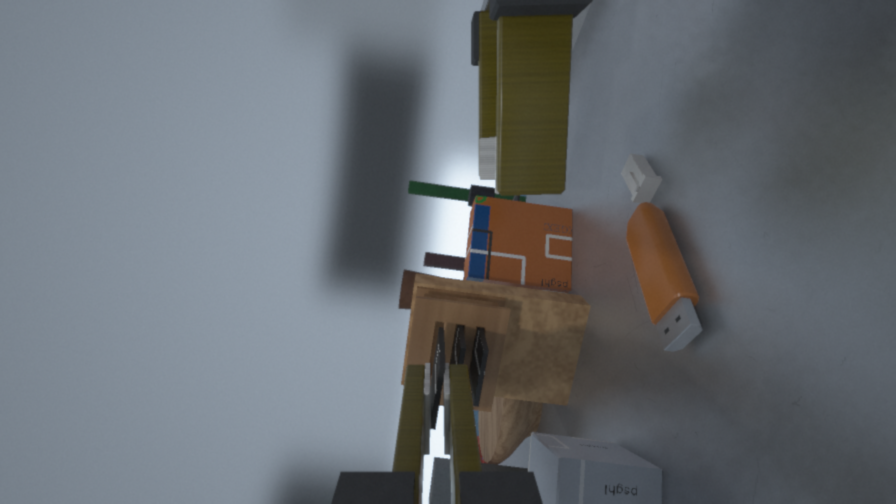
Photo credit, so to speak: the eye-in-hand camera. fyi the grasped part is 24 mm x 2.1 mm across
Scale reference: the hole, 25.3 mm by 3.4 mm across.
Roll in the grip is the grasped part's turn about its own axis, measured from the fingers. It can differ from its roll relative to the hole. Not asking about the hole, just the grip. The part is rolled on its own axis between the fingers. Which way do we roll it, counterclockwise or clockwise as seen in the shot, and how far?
Counterclockwise, 8°

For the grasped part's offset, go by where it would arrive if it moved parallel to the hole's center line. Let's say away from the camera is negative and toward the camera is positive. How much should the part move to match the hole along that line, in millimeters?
-1 mm

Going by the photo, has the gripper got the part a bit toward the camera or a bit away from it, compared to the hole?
A bit toward the camera, 1 mm.

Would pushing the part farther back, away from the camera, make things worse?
No
